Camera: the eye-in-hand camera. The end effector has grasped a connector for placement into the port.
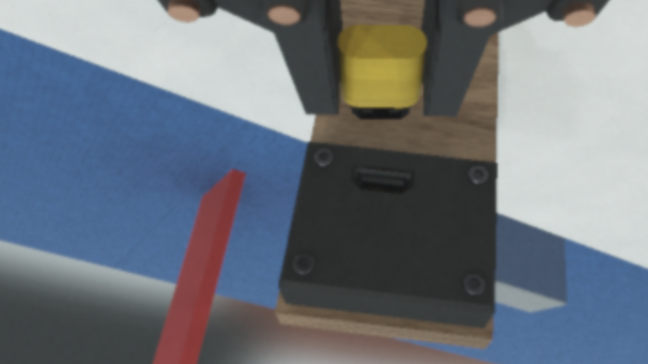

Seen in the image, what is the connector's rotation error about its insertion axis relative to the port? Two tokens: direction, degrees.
anticlockwise 6
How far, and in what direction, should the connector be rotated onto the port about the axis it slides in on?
6 degrees clockwise
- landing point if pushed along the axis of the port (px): (379, 153)
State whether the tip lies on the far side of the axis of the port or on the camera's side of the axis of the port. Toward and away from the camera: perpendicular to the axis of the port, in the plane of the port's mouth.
far side
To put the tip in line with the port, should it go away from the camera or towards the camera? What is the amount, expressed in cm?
0.78 cm towards
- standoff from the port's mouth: 2.20 cm
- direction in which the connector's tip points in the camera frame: [-0.03, 0.54, 0.84]
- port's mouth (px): (382, 179)
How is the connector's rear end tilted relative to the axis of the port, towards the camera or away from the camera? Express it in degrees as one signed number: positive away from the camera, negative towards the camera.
0
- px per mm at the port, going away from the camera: 3.5
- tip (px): (380, 111)
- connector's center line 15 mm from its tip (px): (381, 77)
